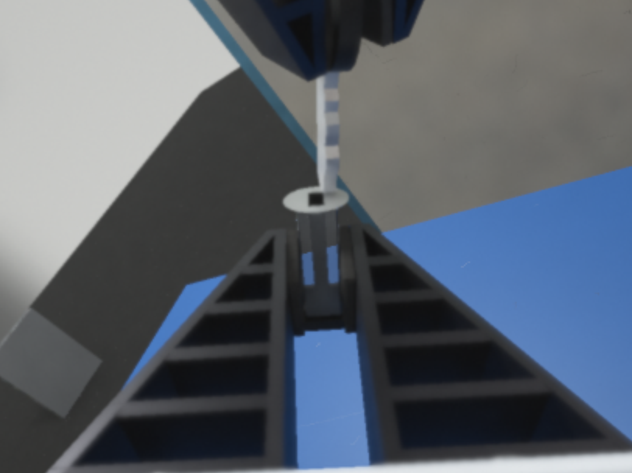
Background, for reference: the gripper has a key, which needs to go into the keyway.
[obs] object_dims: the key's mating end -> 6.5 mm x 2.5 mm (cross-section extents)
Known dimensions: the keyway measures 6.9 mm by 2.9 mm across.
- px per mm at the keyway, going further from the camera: 2.0
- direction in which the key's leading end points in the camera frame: [0.03, 0.89, 0.45]
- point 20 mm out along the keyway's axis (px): (308, 90)

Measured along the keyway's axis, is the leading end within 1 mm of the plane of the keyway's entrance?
yes
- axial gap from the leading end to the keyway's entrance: 0.5 mm
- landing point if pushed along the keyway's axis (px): (328, 193)

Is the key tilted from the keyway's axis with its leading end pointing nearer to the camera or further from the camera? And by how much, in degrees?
nearer, 4.9°

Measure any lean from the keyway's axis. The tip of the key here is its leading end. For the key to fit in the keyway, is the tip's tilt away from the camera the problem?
No

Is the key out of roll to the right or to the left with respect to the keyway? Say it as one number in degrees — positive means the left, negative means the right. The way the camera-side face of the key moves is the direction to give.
-13.1

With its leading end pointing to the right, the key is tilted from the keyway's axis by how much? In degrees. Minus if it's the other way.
-3.0

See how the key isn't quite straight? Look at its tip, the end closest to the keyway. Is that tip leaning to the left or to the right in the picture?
Left

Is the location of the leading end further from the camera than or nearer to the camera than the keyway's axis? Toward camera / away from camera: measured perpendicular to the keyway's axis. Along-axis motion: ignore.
further

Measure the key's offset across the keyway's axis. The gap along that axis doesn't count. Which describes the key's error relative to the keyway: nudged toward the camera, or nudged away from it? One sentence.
It's nudged away from the camera.
